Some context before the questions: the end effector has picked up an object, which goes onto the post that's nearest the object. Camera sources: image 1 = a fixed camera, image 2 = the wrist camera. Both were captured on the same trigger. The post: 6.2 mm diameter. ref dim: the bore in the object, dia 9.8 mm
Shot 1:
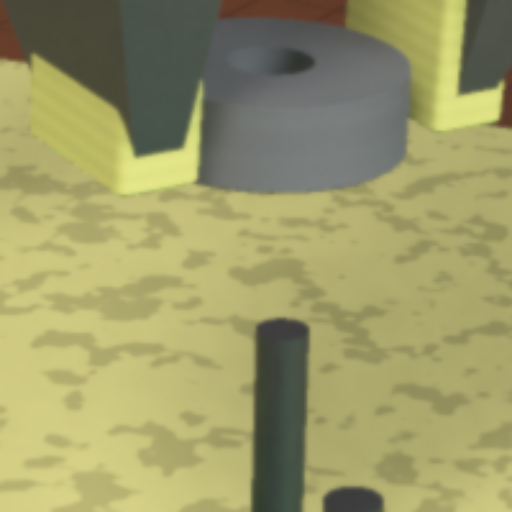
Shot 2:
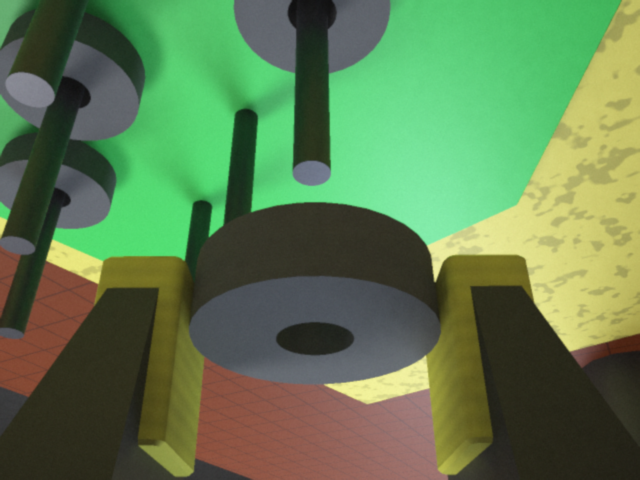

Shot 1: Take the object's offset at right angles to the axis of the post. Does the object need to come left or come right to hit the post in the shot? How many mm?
Right, 2.2 mm
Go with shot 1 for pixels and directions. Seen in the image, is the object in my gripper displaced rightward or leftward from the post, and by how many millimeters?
Leftward, 2.2 mm
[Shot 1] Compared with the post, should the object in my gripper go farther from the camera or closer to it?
It should go closer to the camera.
